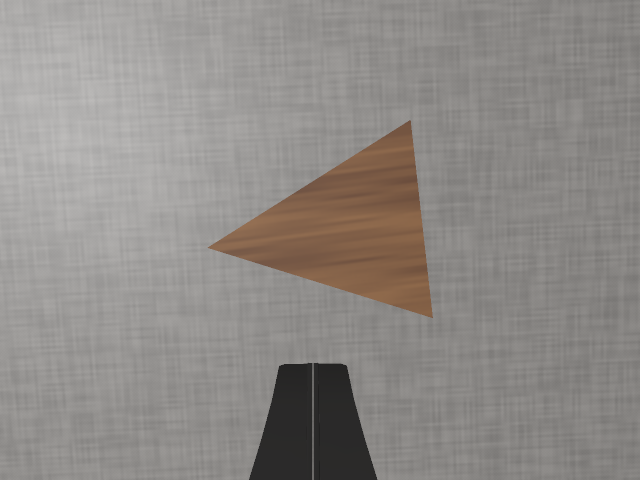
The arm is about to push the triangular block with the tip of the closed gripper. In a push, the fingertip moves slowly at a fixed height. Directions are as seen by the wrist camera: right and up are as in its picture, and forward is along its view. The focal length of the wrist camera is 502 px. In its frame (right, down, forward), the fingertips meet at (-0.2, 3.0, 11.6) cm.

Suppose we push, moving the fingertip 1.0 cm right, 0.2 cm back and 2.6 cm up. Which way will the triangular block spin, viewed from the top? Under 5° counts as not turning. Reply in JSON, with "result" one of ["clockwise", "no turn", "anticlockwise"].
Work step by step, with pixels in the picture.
The push goes from (313, 369) to (354, 257).
In the picture, it goes mostly up.
The center of mass is at (345, 226).
The push's line passes right of the center of mass.
Pushing up, right of the center of mass, turns it counterclockwise.
Answer: {"result": "anticlockwise"}
